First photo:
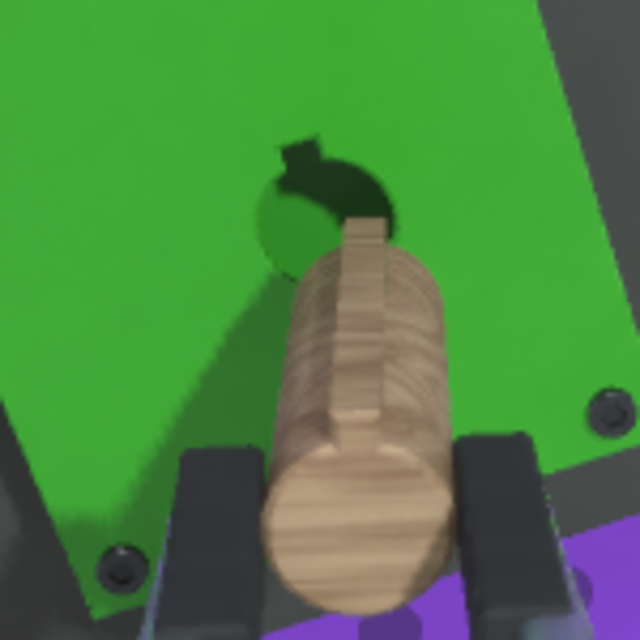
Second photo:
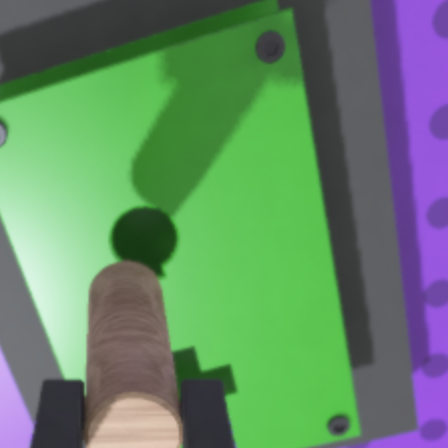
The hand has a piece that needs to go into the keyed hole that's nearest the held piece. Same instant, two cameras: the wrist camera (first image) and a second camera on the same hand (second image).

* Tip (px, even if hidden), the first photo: [368, 310]
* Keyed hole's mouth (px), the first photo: [326, 227]
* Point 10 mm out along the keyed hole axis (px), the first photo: [326, 255]
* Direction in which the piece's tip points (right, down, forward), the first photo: [-0.11, -0.31, 0.94]
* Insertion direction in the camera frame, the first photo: [-0.14, -0.32, 0.94]
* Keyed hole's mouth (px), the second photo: [144, 239]
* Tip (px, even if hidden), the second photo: [125, 294]
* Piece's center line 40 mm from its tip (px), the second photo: [131, 401]
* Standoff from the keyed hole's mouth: 29.1 mm
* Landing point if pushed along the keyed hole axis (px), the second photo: [126, 242]
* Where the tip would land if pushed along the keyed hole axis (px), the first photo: [363, 221]
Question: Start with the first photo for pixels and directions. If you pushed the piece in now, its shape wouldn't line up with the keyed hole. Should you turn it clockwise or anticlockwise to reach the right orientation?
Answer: Turn it anticlockwise.
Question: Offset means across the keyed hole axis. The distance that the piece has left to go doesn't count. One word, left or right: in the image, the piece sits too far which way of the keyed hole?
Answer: right
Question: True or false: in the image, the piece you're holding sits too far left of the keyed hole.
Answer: False
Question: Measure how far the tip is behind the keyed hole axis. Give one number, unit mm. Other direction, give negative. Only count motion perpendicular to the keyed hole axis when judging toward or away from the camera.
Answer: -0.6
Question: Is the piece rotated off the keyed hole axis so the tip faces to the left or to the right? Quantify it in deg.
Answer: Right, 2 deg
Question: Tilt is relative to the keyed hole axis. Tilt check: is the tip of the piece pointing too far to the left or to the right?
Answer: right
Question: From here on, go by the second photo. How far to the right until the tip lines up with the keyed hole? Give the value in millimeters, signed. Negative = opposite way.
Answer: 4.1
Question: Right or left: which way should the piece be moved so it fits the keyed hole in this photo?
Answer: right
